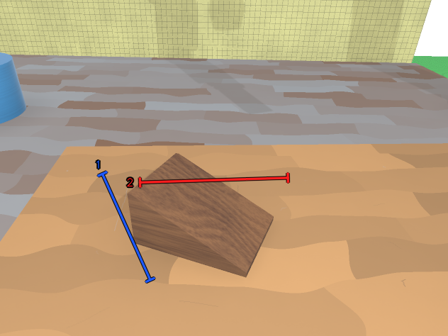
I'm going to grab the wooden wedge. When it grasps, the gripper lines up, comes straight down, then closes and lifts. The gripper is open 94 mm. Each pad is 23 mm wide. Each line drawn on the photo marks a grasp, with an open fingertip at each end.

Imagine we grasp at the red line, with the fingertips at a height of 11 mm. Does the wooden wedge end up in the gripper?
No
